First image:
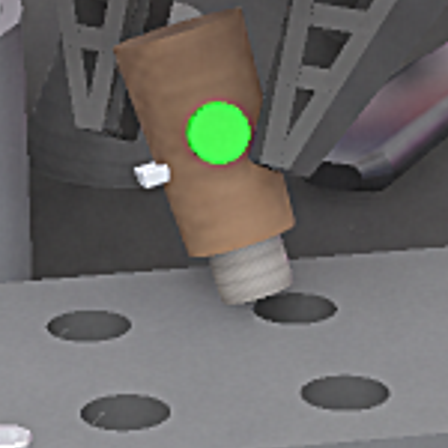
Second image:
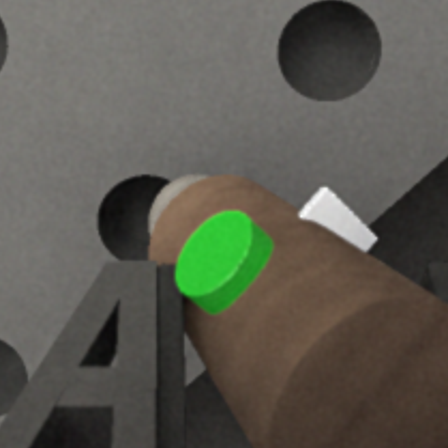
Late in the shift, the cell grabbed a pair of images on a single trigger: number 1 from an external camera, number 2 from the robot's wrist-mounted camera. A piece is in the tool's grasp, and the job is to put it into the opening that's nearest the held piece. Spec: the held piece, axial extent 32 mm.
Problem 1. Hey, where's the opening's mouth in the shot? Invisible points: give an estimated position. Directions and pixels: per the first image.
(294, 308)

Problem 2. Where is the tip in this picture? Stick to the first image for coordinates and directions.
(258, 292)

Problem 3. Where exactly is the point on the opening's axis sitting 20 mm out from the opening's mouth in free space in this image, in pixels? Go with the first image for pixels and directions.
(294, 146)

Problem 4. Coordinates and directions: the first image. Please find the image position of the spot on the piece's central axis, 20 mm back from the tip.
(208, 130)

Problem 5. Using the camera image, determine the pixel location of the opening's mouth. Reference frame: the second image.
(146, 222)

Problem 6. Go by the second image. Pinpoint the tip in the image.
(190, 216)

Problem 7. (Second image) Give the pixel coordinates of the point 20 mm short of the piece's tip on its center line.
(287, 316)

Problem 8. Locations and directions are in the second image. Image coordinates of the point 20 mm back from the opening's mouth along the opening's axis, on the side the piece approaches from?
(140, 328)

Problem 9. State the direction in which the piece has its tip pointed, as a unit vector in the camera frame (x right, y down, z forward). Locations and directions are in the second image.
[-0.34, -0.21, 0.92]

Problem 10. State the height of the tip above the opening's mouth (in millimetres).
1.6 mm

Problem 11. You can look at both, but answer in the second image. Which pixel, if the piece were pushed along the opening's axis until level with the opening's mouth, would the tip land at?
(189, 209)

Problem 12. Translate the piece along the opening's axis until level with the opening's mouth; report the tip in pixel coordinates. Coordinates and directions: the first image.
(258, 304)

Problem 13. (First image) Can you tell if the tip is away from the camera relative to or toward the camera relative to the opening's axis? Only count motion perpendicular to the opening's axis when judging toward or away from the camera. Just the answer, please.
Away

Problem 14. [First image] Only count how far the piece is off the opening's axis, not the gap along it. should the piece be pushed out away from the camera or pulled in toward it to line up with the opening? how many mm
pulled in toward the camera, 1.2 mm

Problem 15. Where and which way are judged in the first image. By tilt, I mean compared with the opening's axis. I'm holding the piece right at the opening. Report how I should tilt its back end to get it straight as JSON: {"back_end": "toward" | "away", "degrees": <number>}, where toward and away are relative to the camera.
{"back_end": "toward", "degrees": 11}

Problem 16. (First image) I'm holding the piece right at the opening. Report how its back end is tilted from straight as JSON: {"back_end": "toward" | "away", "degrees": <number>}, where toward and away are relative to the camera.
{"back_end": "away", "degrees": 11}

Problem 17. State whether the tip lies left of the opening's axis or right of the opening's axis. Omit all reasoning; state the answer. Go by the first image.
Left

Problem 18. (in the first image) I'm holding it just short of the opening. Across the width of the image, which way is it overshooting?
To the left.

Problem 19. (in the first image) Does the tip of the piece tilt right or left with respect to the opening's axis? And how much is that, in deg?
Right, 17°
